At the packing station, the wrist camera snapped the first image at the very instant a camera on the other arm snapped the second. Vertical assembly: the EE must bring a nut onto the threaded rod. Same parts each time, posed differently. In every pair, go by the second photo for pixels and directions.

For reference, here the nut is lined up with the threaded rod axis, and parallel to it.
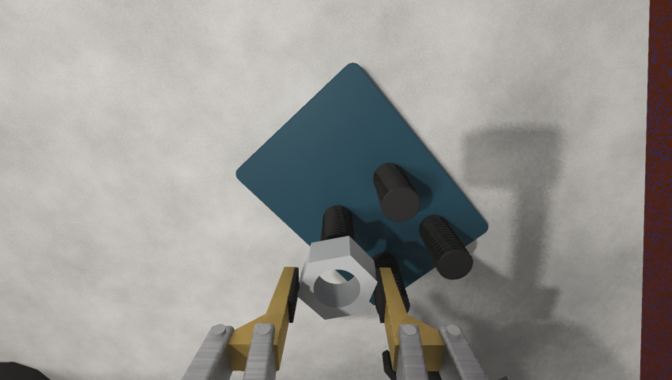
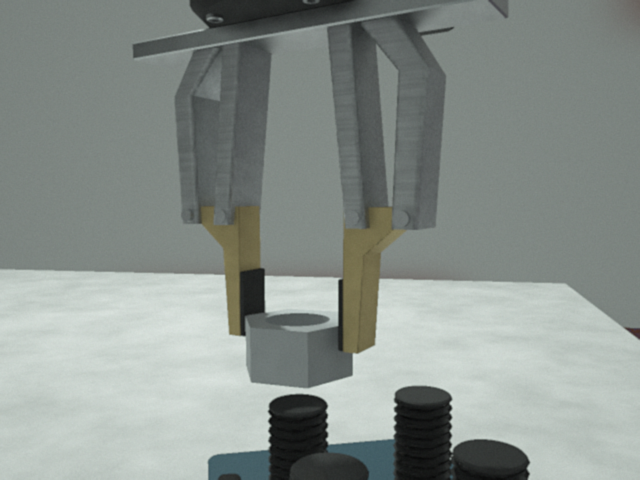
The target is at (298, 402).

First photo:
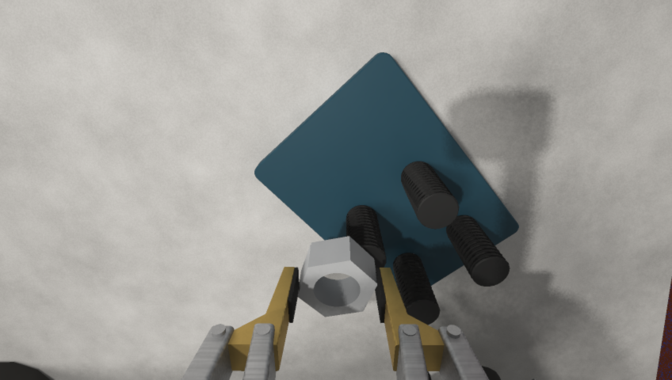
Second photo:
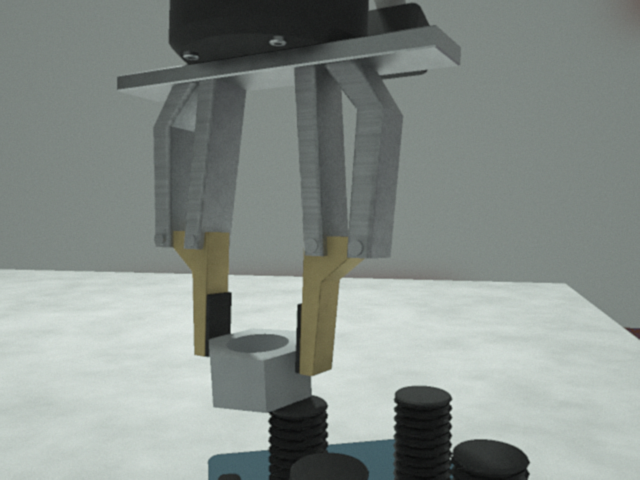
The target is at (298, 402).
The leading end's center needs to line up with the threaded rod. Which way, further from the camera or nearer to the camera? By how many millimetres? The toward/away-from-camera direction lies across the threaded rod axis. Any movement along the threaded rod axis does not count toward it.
nearer, 8.3 mm
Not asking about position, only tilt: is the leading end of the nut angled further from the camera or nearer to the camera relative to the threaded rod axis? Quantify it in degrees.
further, 3.2°
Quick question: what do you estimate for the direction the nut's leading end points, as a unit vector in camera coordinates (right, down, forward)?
[0.04, 0.99, 0.13]

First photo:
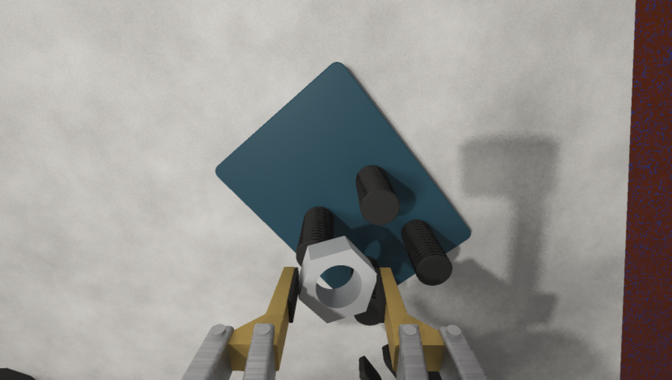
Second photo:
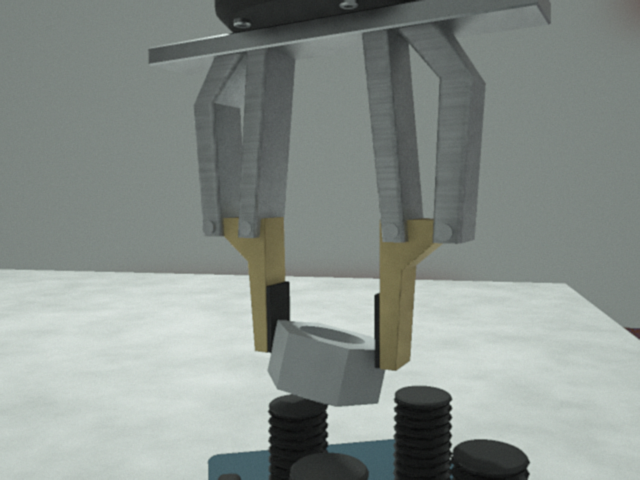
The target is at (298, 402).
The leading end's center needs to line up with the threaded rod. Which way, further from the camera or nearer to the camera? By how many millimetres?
further, 7.3 mm
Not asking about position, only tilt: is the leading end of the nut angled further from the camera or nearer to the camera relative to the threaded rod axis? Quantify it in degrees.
nearer, 3.0°
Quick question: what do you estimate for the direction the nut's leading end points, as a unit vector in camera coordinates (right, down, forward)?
[-0.21, 0.98, 0.01]

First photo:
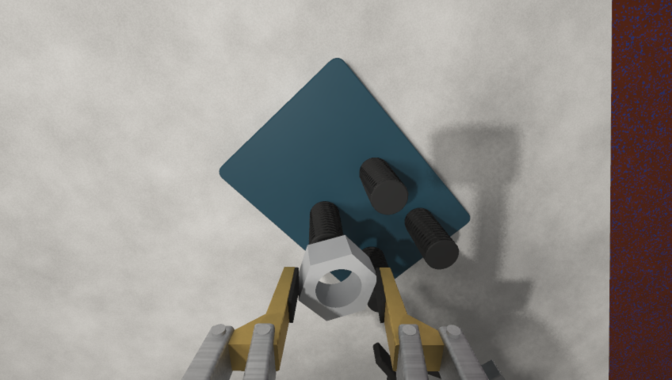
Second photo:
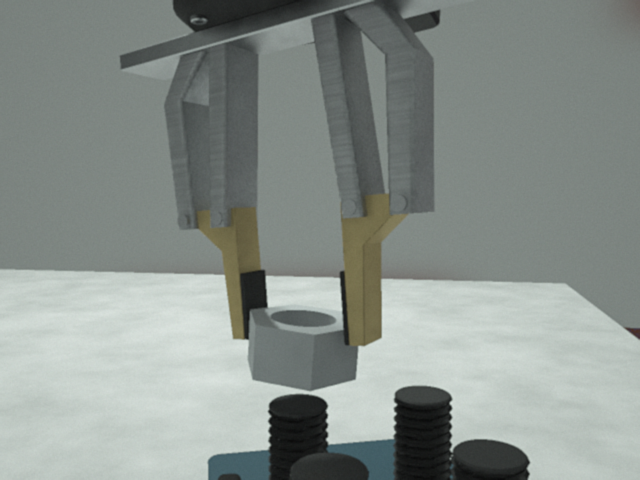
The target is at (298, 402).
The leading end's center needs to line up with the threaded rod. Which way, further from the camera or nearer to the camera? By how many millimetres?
further, 3.3 mm
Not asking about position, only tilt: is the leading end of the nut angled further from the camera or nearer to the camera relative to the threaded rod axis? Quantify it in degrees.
further, 2.8°
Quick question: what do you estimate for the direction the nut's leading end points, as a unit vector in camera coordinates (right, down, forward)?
[-0.07, 0.99, 0.12]

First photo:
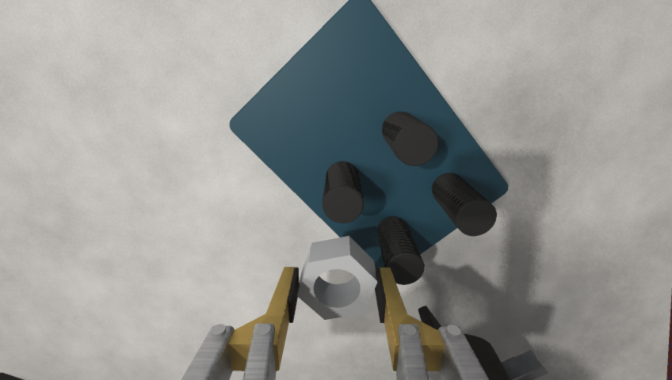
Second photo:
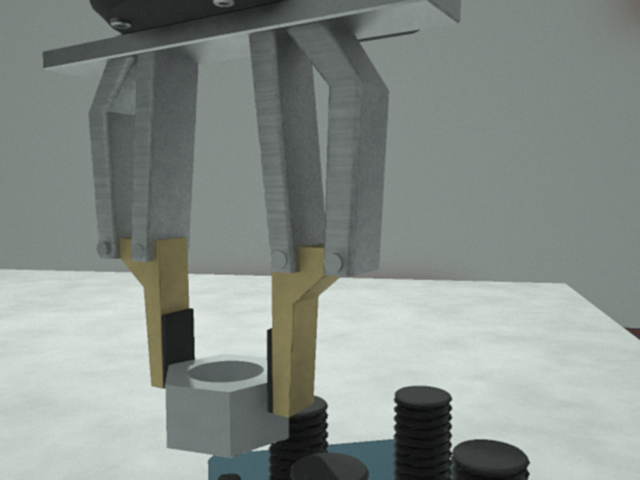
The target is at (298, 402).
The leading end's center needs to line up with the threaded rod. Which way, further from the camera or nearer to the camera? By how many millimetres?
further, 24.7 mm
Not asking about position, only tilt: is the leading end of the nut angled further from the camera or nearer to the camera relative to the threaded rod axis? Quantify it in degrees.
0.0°
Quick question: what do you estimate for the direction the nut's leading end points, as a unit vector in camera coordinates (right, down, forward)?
[0.00, 1.00, 0.07]
